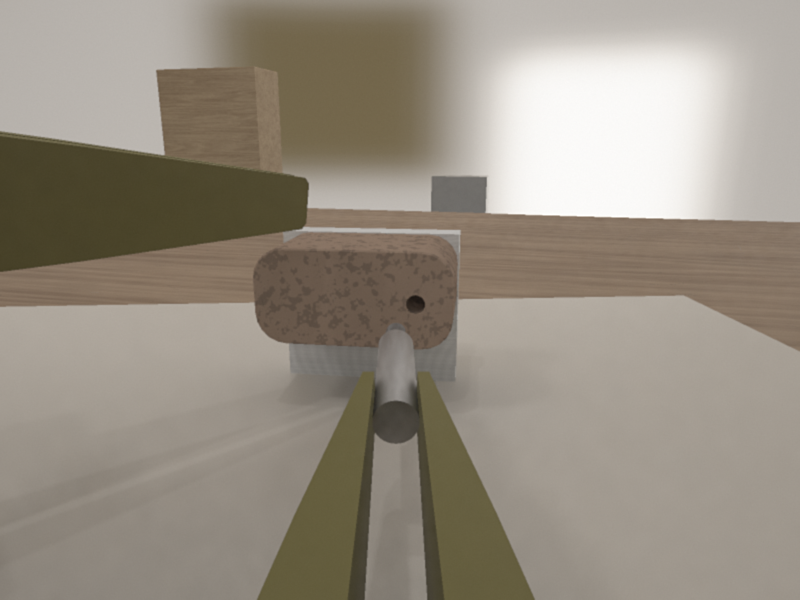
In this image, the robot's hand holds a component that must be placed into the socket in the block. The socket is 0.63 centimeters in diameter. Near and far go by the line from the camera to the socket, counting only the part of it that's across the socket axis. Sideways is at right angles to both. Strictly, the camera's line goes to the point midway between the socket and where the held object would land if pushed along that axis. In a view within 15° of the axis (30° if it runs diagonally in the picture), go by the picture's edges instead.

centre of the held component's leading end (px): [395, 331]
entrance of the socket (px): [415, 304]
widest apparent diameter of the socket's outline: 19 px
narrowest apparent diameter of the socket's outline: 18 px
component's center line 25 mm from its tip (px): [395, 361]
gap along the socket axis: 12.3 mm
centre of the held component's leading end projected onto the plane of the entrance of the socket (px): [400, 320]
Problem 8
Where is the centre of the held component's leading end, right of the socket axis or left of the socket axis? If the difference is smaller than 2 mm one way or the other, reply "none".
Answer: left
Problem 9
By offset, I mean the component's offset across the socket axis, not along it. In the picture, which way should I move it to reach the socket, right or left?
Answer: right
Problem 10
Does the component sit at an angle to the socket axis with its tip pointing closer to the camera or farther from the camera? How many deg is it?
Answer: 3 degrees farther
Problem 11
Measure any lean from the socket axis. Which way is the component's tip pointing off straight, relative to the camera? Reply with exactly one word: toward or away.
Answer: away
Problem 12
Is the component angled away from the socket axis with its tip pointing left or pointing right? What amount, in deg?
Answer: 7 degrees left
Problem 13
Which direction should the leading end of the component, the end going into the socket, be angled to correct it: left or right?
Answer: right
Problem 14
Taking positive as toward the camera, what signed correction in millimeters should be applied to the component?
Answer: +6.8 mm
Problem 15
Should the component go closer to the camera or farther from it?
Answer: Closer
